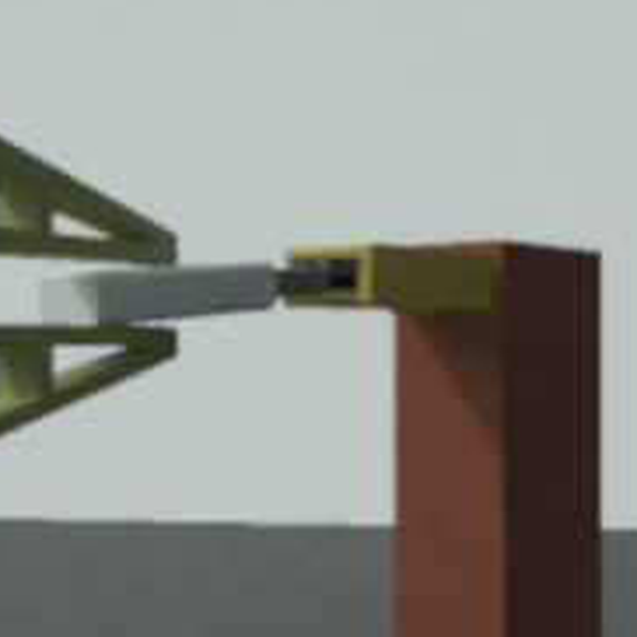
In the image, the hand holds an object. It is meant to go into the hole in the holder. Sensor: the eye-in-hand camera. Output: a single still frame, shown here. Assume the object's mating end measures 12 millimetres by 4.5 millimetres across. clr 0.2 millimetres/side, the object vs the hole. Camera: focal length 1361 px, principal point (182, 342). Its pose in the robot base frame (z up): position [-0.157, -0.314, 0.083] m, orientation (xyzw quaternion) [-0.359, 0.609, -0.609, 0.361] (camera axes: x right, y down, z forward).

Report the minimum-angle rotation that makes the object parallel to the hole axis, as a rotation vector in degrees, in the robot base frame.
[5, 2, 10]
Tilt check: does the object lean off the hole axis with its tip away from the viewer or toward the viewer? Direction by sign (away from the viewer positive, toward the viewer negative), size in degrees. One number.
-9.4
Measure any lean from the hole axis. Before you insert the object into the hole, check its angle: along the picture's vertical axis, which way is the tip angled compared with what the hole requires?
Up
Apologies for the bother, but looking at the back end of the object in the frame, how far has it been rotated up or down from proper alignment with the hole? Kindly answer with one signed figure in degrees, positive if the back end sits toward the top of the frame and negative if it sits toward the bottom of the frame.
-6.0°
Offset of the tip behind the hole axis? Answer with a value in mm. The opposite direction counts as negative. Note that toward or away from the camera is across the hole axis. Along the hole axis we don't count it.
2.8
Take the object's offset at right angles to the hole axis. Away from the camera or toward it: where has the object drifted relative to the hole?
Away from it
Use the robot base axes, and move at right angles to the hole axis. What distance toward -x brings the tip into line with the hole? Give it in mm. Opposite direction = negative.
2.7
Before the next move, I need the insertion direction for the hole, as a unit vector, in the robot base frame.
[0.34, -0.94, 0.00]
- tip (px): (301, 280)
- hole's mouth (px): (325, 275)
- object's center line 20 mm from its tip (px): (201, 289)
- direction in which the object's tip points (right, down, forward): [0.77, -0.09, 0.63]
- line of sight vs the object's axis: 46.0°
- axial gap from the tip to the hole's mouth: 2.5 mm
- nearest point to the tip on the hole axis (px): (316, 275)
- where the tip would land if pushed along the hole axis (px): (310, 281)
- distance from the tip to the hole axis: 2.9 mm
